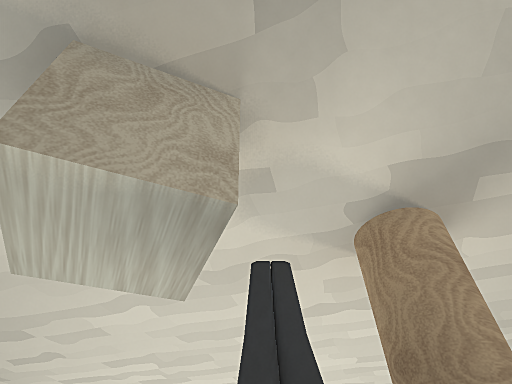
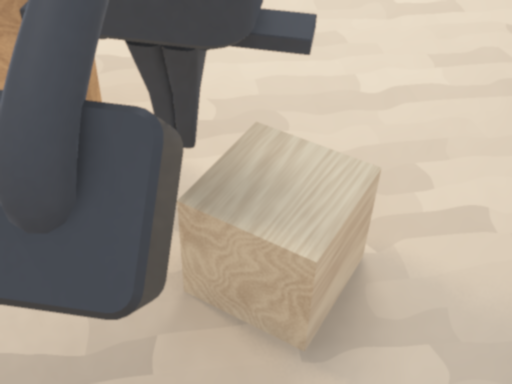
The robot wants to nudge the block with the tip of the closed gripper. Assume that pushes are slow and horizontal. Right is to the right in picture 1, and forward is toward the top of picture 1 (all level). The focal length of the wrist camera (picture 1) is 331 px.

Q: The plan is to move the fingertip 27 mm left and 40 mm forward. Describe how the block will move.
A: It slides, and turns counterclockwise by about 30° (seen from above).

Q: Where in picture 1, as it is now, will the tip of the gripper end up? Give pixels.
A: (175, 184)

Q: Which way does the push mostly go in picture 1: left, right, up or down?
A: left

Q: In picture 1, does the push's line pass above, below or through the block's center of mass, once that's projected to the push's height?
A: Above it

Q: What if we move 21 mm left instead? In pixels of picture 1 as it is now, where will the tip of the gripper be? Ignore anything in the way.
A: (210, 264)

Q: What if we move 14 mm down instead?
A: (268, 232)

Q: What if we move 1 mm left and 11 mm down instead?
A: (267, 238)
